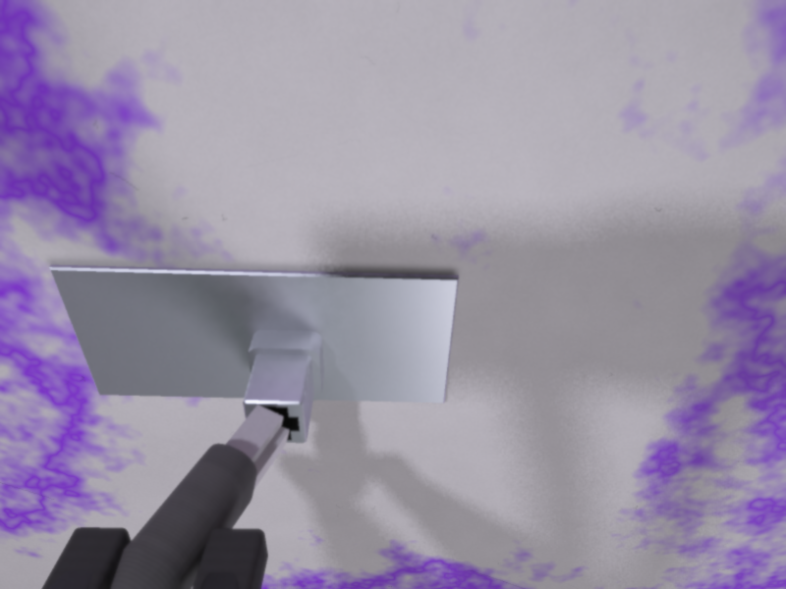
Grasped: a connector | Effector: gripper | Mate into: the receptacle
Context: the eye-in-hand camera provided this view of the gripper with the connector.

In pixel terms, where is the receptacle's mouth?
(275, 423)
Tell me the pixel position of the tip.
(267, 426)
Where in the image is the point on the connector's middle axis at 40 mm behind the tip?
(155, 575)
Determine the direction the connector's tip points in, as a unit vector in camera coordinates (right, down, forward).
[0.33, -0.49, 0.81]
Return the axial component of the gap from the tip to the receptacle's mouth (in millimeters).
1.2 mm
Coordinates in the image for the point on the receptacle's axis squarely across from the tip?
(274, 427)
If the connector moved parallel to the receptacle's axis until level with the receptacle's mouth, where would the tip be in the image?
(268, 422)
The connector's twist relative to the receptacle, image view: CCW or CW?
CW
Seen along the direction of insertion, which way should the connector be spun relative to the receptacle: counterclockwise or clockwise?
It should be spun counterclockwise.
